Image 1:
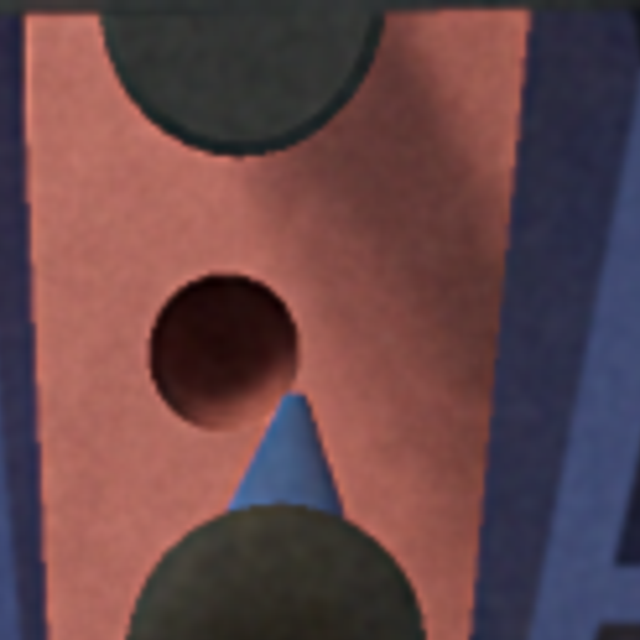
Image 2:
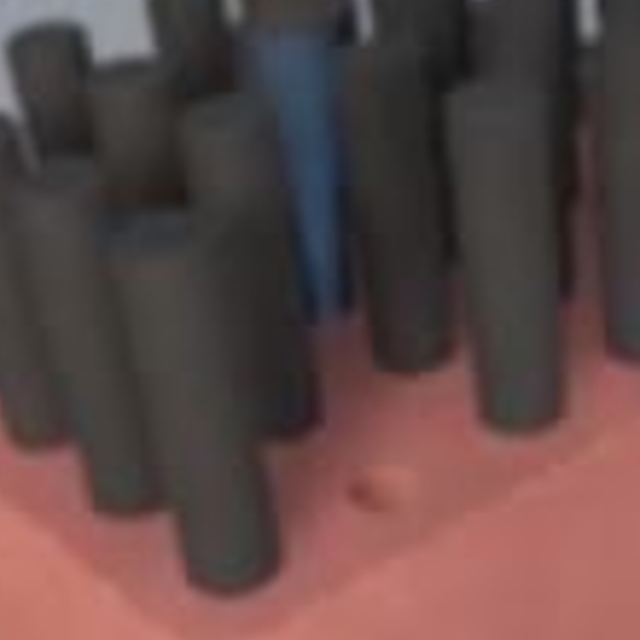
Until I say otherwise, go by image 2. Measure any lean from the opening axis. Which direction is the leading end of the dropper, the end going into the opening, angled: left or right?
left

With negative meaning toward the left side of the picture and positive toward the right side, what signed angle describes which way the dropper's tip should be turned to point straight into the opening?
+2°

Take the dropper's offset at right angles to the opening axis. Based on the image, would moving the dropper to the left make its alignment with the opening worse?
Yes

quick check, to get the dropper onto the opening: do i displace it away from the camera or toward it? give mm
toward the camera, 3.1 mm

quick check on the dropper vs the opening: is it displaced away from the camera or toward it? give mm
away from the camera, 3.1 mm

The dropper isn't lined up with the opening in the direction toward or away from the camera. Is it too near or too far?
Too far
